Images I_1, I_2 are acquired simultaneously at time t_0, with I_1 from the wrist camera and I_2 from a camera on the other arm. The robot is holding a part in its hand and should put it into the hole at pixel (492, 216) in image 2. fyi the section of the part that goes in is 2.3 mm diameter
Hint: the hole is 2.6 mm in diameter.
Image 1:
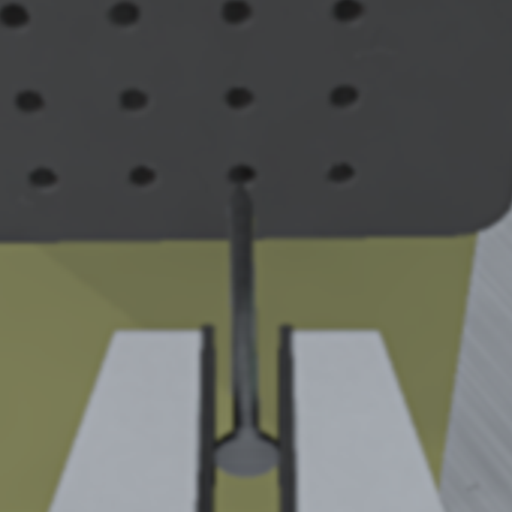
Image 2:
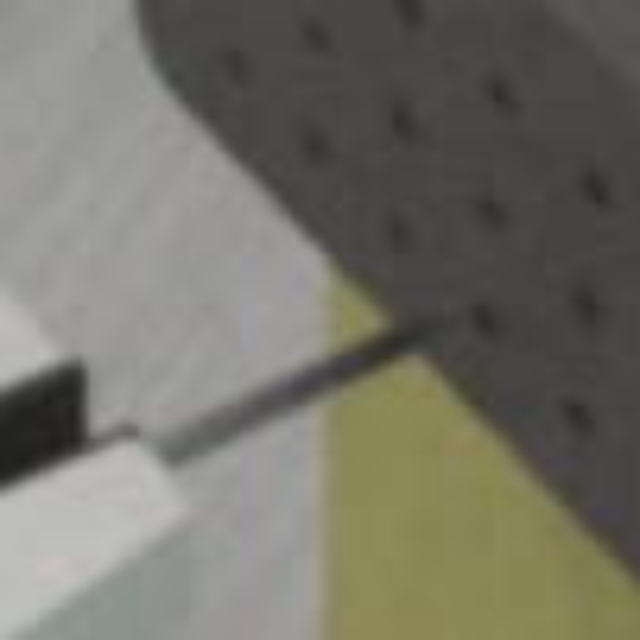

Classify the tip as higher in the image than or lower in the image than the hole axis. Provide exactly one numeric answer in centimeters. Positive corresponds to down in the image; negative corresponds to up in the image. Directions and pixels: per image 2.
0.4
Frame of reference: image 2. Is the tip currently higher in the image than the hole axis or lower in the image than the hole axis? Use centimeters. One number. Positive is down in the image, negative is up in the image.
0.4
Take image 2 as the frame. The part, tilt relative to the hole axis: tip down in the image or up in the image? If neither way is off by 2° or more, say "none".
none
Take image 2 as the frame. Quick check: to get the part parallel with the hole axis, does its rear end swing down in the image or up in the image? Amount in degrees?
0°
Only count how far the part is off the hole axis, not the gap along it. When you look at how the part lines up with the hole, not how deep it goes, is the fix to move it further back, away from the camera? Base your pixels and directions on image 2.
No
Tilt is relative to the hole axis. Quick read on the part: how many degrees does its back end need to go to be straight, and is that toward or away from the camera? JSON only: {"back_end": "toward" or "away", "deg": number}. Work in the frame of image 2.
{"back_end": "away", "deg": 2}
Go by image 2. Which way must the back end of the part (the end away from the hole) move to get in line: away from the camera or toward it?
Away from the camera
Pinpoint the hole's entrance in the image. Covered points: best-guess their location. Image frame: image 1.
(239, 100)
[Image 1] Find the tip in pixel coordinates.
(240, 180)
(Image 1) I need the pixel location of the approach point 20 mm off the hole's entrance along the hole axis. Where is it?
(238, 266)
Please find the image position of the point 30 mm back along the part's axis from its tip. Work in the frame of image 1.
(246, 438)
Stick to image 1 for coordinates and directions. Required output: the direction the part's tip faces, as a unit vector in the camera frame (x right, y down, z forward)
[-0.02, -0.77, 0.64]
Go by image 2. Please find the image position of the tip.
(449, 318)
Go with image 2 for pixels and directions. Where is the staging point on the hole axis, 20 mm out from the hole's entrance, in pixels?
(210, 351)
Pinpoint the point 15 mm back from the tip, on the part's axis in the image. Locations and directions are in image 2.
(245, 415)
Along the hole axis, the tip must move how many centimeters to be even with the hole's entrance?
0.3 cm
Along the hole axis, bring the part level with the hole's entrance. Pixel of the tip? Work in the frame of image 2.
(486, 300)
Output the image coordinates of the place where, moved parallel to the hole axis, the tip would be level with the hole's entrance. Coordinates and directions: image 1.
(240, 160)
